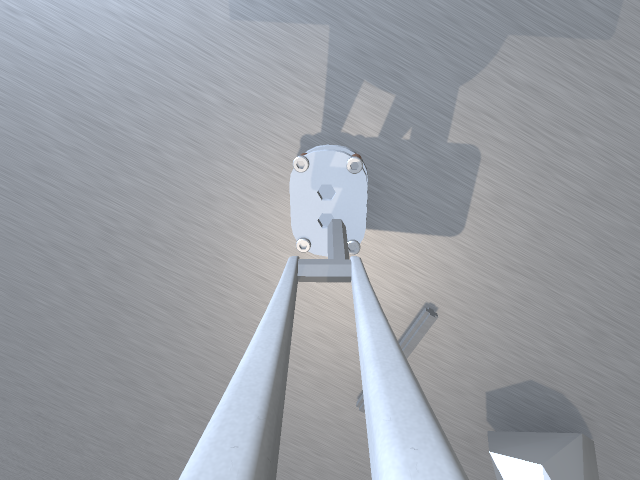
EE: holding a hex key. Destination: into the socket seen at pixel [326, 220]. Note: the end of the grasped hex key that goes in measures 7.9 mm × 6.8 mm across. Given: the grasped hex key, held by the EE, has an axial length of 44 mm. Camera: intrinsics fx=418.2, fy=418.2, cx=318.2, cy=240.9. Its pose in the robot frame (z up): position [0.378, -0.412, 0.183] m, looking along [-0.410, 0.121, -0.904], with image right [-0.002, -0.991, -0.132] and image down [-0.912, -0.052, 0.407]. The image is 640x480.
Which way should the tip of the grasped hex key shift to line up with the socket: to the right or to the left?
Left

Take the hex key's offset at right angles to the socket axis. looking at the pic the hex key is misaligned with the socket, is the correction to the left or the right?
to the left

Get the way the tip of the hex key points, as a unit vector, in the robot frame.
[0.00, 0.12, -0.99]

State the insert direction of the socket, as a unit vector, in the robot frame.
[0.00, 0.00, -1.00]

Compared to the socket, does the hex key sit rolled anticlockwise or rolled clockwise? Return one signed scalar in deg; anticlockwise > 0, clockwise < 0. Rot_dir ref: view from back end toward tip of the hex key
-1

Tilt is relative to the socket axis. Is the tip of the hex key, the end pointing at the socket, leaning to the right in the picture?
No

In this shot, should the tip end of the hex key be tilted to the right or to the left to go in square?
It should be tilted to the right.

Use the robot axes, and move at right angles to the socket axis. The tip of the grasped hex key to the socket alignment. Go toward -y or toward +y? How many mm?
4.8 mm +y
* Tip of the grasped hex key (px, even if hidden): (336, 226)
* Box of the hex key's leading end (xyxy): [329, 219, 344, 232]
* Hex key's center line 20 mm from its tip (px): (337, 245)
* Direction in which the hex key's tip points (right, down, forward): [0.01, -0.41, 0.91]
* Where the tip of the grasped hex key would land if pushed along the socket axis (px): (337, 222)
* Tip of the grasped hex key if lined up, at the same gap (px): (325, 224)
